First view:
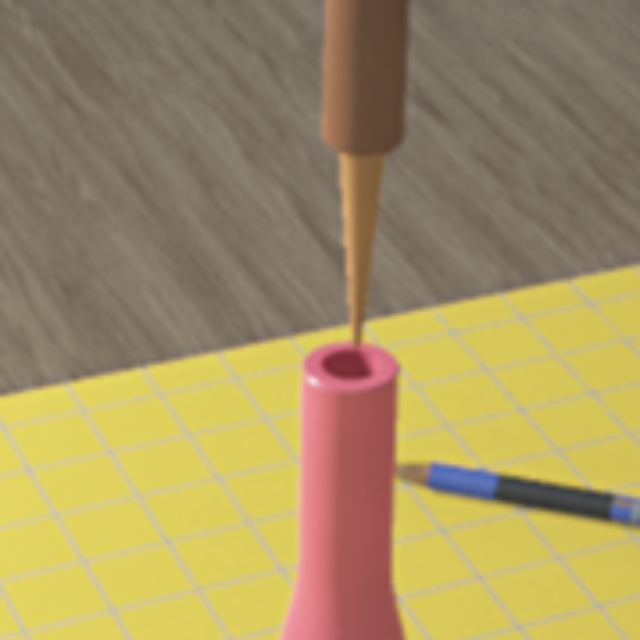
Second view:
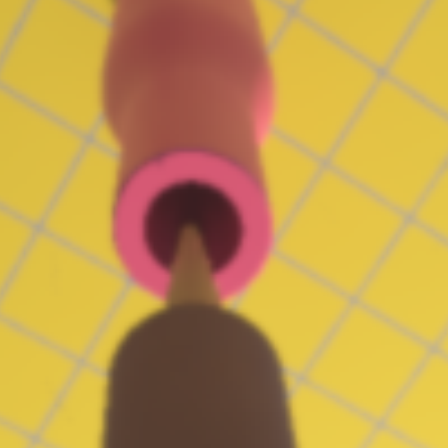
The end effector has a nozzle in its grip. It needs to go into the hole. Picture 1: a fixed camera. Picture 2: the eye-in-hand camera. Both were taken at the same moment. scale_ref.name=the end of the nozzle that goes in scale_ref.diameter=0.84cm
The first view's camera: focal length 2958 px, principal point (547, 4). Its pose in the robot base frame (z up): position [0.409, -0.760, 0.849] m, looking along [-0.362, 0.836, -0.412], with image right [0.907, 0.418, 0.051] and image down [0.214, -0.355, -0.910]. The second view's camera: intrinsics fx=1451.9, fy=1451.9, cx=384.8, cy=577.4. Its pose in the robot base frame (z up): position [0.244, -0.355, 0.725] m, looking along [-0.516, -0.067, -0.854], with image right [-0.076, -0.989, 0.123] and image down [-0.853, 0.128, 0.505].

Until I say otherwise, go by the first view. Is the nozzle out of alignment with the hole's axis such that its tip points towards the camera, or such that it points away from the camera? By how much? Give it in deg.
away, 0.5°

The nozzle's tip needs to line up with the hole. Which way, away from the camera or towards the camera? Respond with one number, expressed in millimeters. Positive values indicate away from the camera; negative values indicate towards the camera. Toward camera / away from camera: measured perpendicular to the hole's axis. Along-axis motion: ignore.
0.2
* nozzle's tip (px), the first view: (356, 345)
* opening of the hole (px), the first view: (350, 364)
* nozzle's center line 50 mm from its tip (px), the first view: (364, 98)
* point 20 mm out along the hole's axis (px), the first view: (353, 268)
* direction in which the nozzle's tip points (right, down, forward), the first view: [-0.06, 0.91, 0.42]
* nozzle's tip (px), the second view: (189, 233)
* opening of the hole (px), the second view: (193, 230)
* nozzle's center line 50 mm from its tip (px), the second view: (198, 424)
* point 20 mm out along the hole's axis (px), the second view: (195, 291)
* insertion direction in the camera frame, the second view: [-0.12, -0.51, 0.85]
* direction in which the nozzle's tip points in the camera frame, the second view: [-0.13, -0.50, 0.86]
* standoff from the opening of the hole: 4.2 mm
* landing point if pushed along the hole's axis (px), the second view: (189, 222)
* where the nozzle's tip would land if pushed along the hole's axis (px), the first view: (356, 365)
